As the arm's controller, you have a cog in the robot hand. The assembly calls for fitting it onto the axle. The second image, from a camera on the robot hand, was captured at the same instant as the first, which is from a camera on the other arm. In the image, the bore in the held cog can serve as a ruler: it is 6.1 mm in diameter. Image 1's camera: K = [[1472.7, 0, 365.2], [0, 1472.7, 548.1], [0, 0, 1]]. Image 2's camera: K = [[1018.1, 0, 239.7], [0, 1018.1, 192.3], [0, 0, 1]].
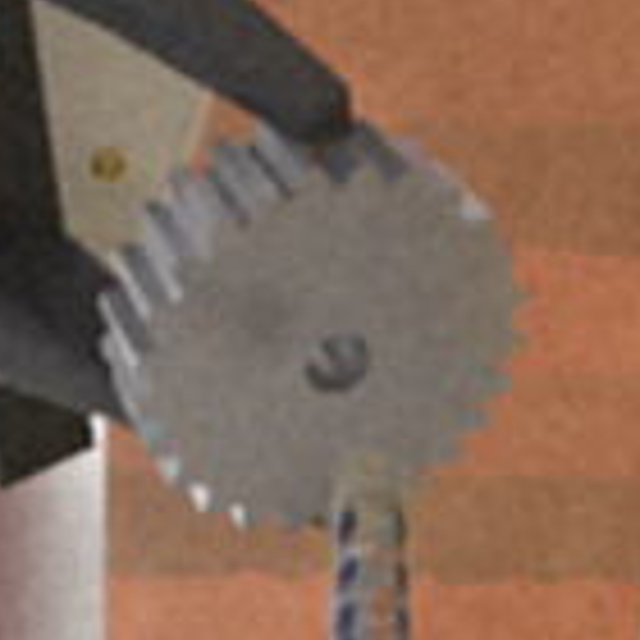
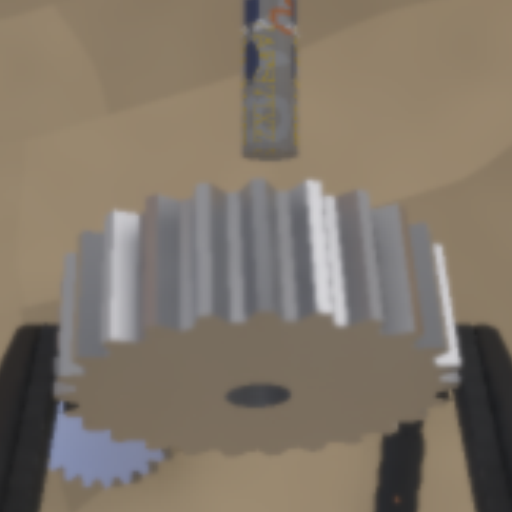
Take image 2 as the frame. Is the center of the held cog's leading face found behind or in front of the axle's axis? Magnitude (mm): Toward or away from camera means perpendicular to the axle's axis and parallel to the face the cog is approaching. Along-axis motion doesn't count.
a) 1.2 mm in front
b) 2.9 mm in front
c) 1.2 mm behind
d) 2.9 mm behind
b
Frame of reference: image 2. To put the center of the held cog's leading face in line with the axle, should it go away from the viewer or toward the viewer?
away
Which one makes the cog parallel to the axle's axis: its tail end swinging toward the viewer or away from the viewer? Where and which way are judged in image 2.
away
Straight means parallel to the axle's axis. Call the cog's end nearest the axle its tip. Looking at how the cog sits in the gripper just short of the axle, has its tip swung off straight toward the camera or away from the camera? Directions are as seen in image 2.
Its tip has swung 21° away from the camera.
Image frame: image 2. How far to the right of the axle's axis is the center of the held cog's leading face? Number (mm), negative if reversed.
-1.8
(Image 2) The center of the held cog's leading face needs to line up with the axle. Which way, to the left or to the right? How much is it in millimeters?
1.8 mm right
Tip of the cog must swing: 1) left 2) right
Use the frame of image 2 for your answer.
2
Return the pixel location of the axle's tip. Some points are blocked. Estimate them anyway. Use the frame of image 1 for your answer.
[371, 471]
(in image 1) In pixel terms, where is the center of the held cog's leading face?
[338, 364]
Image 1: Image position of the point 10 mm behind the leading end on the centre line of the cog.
[301, 311]
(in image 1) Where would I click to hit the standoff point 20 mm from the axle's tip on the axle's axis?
[370, 337]
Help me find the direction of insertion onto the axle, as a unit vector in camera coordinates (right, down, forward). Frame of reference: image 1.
[0.00, 0.66, -0.75]
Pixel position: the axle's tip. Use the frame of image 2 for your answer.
[270, 154]
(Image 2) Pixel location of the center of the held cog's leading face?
[252, 279]
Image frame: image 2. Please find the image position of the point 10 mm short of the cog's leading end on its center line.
[257, 377]
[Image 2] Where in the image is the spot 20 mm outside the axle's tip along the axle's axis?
[270, 353]
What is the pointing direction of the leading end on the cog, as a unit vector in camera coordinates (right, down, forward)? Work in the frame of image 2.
[-0.04, -0.85, 0.52]
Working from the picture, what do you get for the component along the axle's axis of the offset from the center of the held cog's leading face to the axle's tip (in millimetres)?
13.0
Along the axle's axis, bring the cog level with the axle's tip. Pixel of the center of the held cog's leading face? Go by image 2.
[252, 148]
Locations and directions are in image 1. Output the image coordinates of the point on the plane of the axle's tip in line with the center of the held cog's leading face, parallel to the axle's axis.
[336, 454]
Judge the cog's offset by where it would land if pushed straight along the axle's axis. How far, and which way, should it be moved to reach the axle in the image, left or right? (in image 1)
2.9 mm right
